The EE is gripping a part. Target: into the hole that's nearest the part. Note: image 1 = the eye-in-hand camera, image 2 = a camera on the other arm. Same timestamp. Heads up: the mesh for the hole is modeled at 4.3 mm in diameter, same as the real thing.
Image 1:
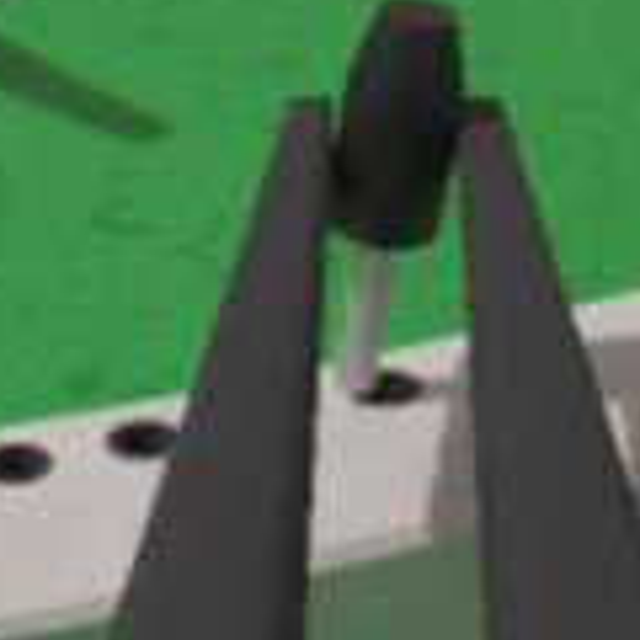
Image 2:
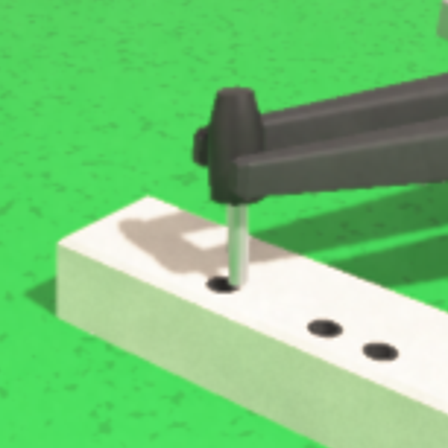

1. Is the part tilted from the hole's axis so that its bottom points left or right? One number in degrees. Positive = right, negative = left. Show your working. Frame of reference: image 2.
Bottom at (238, 284)
30 mm back along its center line: (235, 136)
If it were straight, that would be at (249, 143)
The difference has a component of 14.0 px left
At about 5.41 px/mm, that's 14.0 / 5.41 = 2.6 mm
Its rear end leans asin(2.6 / 30) = 5° that way, so its bottom points right
=> 5
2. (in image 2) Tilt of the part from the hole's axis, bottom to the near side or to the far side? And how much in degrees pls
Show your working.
If it were straight, the part would be seen about 60° from end-on
It's seen about 68° from end-on
Its rear end leans 68 - 60 = 8° to the far side, so its bottom points to the near side
=> near side, 8 degrees
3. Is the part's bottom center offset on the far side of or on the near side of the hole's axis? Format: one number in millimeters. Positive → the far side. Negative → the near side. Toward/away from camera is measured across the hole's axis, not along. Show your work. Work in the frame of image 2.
Image 2: bottom at (238, 284), hole at (222, 285)
Image 1: bottom at (353, 385), hole at (386, 388)
Let g be the gap along the axis, d the offset away from image 2's camera, and s the offset to the right in image 2
s ≈ 3.1 mm
In image 2 it looks 0.4 mm out along the axis: 0.87 g + 0.5 d = 0.4
In image 1 it looks -3.1 mm across the axis (right is positive): 0.84 d - 0.55 s = -3.1
Solving: g = 1.4 mm, d = -1.7 mm
=> -1.7
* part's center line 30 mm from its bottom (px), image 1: (403, 101)
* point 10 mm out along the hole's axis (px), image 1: (385, 299)
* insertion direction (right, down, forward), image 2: [-0.05, 0.88, 0.46]
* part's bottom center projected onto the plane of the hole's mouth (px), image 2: (238, 290)
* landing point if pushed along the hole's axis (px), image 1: (353, 398)
